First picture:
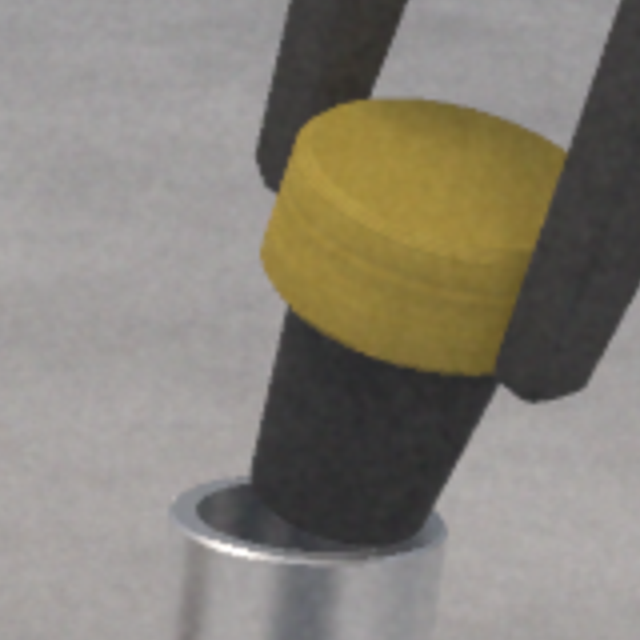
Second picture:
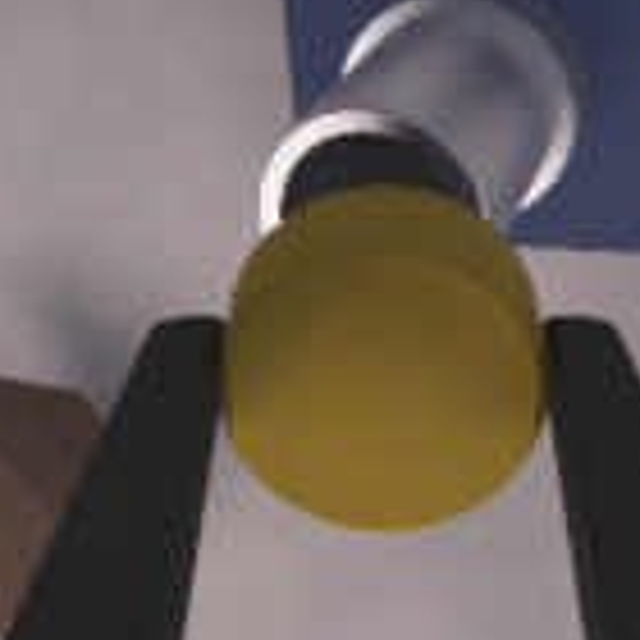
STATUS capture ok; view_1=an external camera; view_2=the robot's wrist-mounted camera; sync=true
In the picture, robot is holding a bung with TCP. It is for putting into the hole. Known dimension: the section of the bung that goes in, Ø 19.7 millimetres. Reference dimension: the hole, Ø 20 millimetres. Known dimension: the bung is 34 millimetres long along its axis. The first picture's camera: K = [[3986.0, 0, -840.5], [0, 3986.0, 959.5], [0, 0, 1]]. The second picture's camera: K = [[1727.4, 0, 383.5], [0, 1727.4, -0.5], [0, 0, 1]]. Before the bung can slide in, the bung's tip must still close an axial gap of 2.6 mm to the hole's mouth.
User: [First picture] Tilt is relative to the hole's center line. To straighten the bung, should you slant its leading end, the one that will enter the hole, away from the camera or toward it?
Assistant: toward
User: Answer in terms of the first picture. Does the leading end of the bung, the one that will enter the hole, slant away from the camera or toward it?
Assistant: away
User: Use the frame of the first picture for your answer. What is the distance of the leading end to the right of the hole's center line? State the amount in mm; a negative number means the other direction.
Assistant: 2.5
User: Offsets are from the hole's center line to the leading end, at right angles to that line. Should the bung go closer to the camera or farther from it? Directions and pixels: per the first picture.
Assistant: Farther
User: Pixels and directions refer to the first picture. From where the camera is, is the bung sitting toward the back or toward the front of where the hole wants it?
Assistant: front
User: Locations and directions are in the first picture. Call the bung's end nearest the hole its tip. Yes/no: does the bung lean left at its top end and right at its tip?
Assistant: no
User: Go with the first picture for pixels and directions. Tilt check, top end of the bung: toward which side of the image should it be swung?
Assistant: Left
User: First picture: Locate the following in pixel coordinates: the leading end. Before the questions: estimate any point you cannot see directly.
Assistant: [338, 494]
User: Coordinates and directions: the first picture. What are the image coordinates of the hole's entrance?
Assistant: [307, 515]
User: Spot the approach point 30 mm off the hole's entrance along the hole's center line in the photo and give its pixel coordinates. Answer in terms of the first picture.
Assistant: [343, 195]
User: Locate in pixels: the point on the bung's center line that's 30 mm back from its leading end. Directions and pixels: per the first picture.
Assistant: [444, 208]
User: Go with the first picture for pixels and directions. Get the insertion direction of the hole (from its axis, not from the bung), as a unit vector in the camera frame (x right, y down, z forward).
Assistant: [0.02, 0.90, 0.43]
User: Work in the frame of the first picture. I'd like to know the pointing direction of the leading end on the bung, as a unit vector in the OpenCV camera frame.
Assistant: [-0.12, 0.75, 0.65]
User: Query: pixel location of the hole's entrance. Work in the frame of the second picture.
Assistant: [370, 222]
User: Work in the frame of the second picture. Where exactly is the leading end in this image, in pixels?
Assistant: [384, 223]
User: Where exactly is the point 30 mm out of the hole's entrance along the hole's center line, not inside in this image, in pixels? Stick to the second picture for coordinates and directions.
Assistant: [266, 360]
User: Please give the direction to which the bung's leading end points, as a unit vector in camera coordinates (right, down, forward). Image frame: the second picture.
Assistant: [0.00, -0.30, 0.95]
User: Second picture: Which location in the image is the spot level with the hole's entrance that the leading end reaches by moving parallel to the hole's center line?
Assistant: [391, 213]
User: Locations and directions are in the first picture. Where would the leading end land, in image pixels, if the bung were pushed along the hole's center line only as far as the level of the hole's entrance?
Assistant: [334, 520]
